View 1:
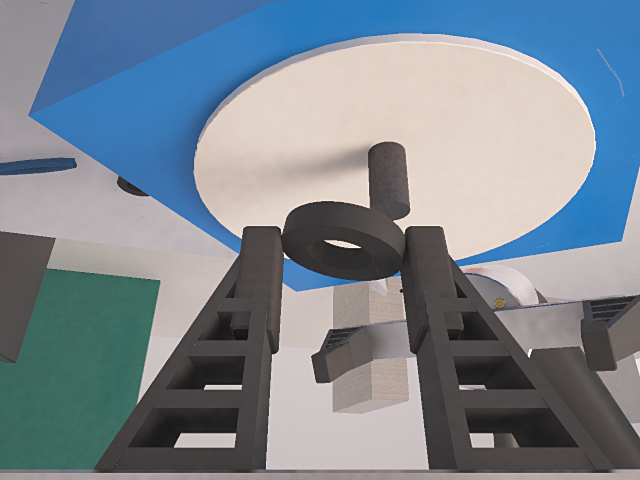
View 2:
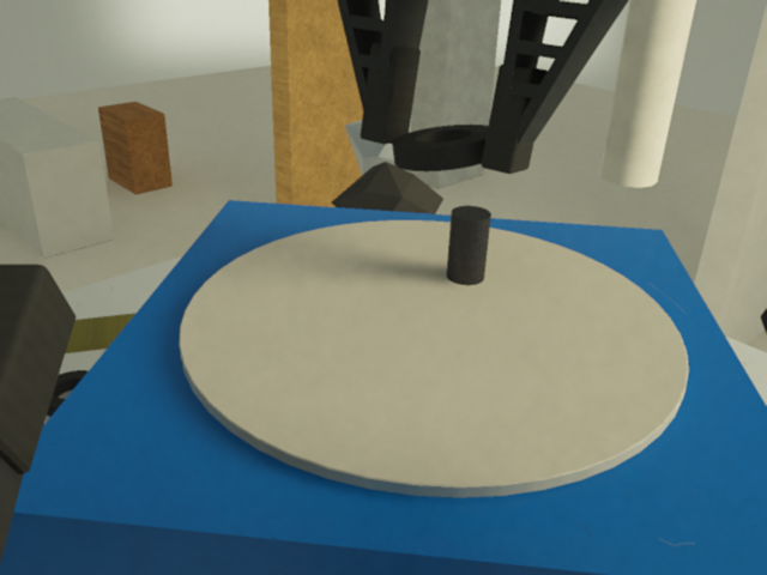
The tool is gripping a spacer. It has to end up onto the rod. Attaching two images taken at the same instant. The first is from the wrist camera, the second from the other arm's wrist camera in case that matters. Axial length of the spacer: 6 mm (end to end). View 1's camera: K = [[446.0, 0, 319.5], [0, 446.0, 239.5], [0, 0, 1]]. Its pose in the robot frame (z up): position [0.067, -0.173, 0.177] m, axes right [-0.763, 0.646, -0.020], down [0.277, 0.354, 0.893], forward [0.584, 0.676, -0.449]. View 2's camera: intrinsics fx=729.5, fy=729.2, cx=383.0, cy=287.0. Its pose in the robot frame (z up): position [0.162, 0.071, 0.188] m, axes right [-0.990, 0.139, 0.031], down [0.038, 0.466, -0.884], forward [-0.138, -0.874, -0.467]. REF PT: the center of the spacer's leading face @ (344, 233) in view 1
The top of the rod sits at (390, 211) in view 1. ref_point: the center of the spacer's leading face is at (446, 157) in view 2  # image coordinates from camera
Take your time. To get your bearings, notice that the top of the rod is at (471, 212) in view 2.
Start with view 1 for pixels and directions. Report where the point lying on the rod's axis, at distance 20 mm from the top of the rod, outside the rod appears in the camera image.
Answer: (394, 288)
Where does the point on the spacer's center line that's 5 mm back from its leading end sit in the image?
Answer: (340, 253)
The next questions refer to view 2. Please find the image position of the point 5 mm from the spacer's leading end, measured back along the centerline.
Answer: (444, 138)
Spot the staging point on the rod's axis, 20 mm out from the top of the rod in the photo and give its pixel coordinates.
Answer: (478, 132)
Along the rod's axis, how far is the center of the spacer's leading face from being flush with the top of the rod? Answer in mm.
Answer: 9.9 mm
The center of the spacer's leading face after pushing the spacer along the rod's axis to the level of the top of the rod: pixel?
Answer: (443, 194)
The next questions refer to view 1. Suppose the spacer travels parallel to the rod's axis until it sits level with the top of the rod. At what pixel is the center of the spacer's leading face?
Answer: (344, 194)
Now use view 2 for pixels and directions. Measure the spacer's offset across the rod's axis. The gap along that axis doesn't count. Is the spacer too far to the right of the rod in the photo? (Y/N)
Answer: N
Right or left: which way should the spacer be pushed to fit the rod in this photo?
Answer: It should be pushed to the right.
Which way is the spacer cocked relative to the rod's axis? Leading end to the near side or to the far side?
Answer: near side
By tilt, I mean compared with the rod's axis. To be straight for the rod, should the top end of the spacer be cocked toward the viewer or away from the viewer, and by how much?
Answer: Toward the viewer, 4°
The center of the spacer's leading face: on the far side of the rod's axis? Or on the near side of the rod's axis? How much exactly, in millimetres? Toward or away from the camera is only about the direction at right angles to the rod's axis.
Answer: 11.3 mm to the far side
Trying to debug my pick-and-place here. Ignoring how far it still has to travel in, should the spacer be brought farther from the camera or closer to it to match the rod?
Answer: Closer
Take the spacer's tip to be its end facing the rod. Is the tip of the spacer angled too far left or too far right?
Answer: Too far right
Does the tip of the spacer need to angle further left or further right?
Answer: Further left
